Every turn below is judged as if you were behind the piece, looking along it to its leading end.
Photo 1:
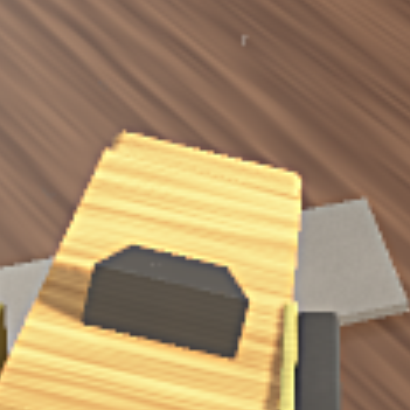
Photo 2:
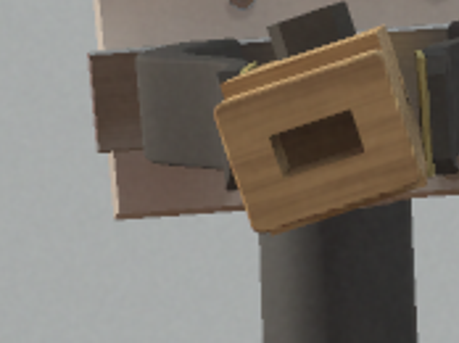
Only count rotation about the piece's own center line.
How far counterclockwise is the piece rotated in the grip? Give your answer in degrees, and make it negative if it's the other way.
-14
